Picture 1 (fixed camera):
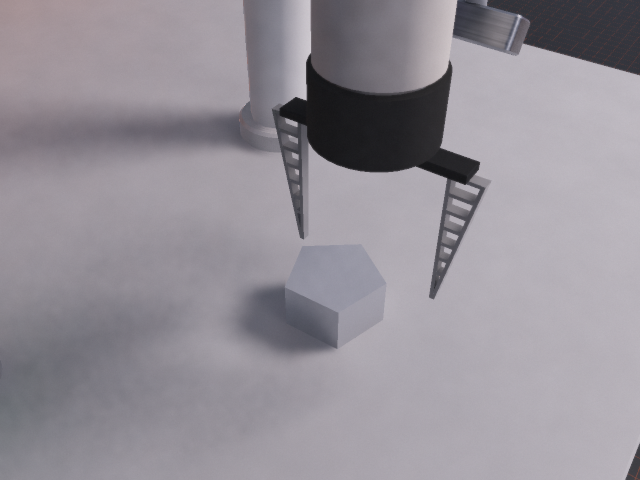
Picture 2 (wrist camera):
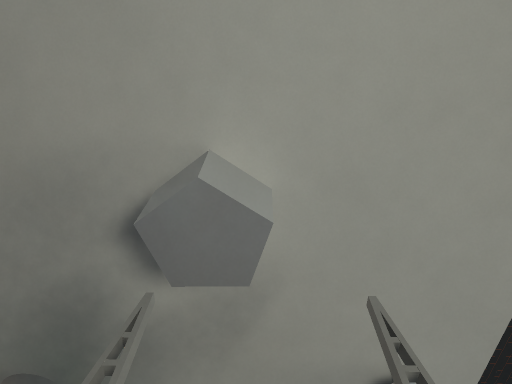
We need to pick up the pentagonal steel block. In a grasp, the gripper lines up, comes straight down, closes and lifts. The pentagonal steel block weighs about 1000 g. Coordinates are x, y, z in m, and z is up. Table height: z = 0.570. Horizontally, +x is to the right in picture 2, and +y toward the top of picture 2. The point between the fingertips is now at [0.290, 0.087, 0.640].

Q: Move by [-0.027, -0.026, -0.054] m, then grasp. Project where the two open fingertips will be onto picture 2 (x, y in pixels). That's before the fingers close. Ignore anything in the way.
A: [143, 264] and [295, 266]

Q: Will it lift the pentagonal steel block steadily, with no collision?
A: No

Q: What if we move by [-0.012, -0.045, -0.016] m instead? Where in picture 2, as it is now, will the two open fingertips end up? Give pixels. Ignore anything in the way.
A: [152, 334] and [324, 338]

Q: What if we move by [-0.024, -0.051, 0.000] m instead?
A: [123, 367] and [307, 371]

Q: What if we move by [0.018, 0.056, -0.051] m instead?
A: [202, 143] and [390, 145]

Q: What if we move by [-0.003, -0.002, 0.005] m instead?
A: [146, 309] and [364, 313]

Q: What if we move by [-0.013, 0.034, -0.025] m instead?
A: [133, 205] and [336, 208]

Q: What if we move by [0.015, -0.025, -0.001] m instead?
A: [191, 333] and [388, 337]

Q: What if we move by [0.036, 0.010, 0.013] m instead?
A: [229, 304] and [470, 308]
